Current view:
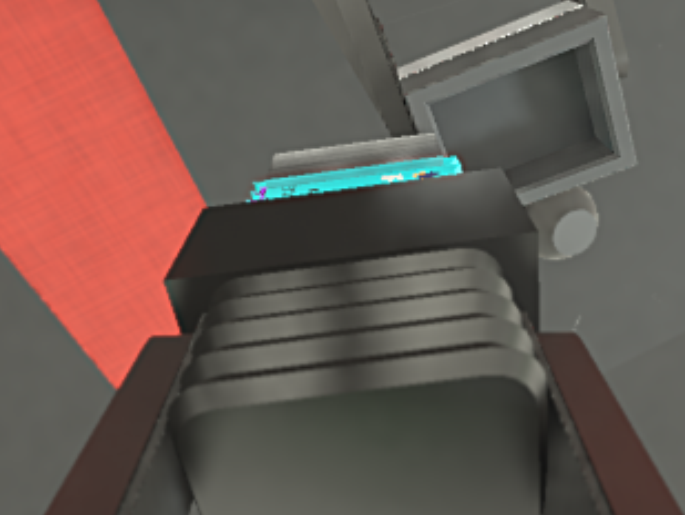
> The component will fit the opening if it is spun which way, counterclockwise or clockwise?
counterclockwise
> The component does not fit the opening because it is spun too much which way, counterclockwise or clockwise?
clockwise
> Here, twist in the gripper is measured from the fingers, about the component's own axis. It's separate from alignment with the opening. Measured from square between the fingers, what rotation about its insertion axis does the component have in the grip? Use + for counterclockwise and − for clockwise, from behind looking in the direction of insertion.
8°
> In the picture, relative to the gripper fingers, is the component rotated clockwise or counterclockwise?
It's rotated counterclockwise.
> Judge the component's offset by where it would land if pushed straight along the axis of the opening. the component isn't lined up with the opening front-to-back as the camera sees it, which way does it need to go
forward, toward the camera
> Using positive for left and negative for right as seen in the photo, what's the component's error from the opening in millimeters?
+34.1 mm
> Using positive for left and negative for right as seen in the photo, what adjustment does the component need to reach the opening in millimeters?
-34.1 mm
